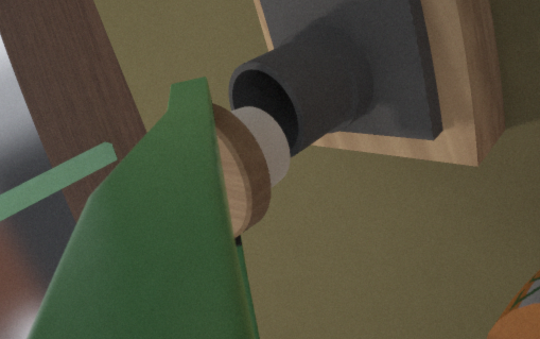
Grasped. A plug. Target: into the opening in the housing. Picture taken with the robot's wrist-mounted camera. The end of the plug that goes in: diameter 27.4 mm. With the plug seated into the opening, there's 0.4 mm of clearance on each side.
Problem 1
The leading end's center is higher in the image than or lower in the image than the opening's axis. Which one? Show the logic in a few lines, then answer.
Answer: Leading end at x=257, y=145, opening at x=263, y=112
Gap along the axis ≈ 6.8 mm
Pushed straight in, it lands at x=272, y=136
Its miss has a component of 25.3 px toward the bottom of the picture
Scale that way ≈ 3.23 px/mm
Offset = 25.3 / 3.23 = 7.8 mm
Answer: lower
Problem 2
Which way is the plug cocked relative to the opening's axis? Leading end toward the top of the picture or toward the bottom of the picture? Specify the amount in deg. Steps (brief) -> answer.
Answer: Leading end at x=257, y=145
10 mm back along its center line: x=235, y=158
If it were straight, that would be at x=233, y=160
The difference has a component of 1.4 px toward the top of the picture
At about 3.43 px/mm, that's 1.4 / 3.43 = 0.4 mm
Its back end leans asin(0.4 / 10) = 2° that way, so its leading end points toward the bottom of the picture
Answer: 2 degrees down
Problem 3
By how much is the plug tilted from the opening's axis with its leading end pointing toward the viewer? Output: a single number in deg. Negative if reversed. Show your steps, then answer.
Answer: Leading end at x=257, y=145
10 mm back along its center line: x=235, y=158
If it were straight, that would be at x=233, y=160
The difference has a component of 2.1 px toward the viewer
At about 1.81 px/mm, that's 2.1 / 1.81 = 1.2 mm
Its back end leans asin(1.2 / 10) = 7° that way, so its leading end points away from the viewer
Answer: -7
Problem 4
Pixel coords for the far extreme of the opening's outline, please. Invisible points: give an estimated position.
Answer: x=241, y=126
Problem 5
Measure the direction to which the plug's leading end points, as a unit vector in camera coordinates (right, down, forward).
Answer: [0.75, -0.34, 0.56]
